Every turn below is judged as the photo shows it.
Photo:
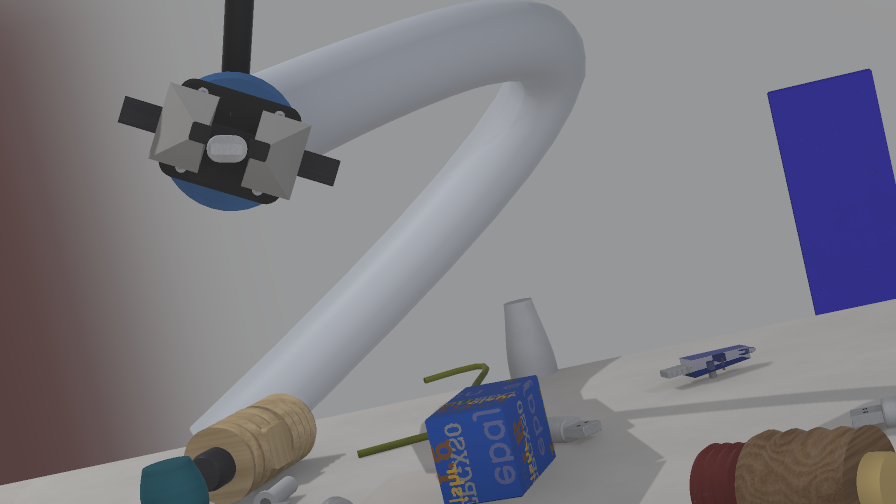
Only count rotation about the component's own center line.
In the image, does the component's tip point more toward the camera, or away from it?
Toward
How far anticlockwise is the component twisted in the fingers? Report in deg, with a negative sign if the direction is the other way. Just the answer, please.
16
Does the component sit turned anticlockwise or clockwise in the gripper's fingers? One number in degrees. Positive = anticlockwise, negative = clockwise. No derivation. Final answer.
16
